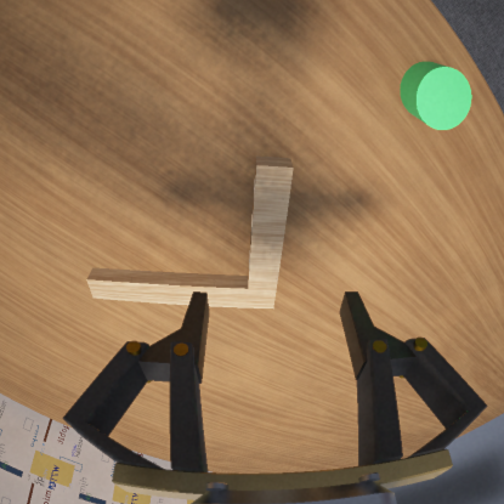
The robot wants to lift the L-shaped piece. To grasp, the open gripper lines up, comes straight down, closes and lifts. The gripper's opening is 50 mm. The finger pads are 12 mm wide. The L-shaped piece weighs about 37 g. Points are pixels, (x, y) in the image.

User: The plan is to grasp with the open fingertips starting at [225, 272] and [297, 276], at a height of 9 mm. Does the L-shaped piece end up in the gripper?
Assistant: Yes.
